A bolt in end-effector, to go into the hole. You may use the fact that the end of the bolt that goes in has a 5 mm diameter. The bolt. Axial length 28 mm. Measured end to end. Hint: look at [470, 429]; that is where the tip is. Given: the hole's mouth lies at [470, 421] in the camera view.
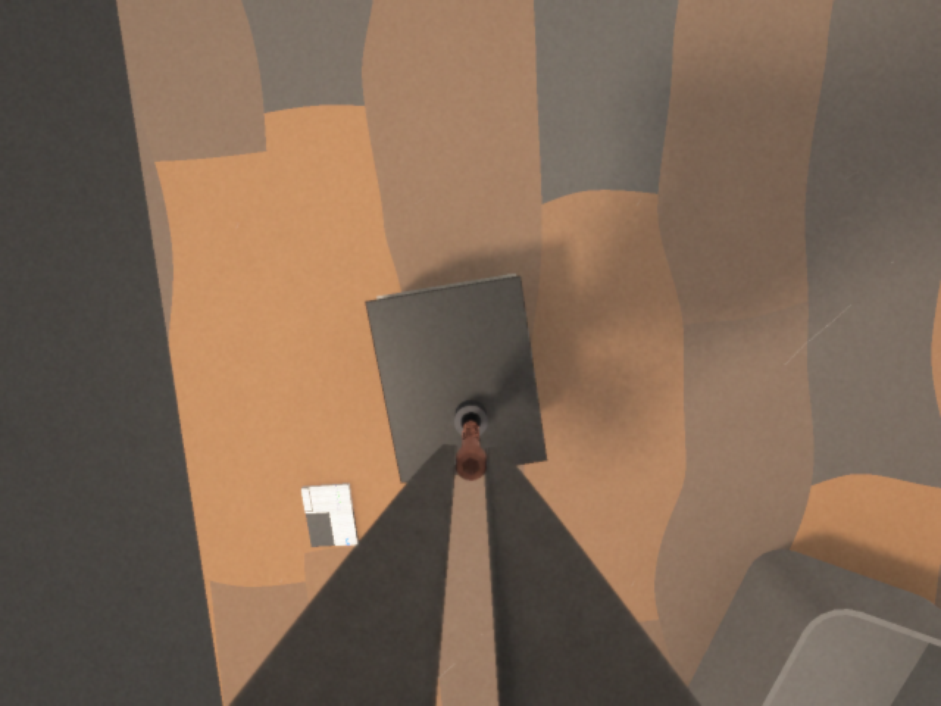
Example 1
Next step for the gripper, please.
It's lined up and straight, so guide it straight in.
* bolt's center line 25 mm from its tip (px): [471, 461]
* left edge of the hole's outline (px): [460, 422]
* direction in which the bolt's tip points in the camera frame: [0.00, -0.14, 0.99]
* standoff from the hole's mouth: 6.2 mm
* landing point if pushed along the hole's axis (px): [470, 422]
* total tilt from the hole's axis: 0°
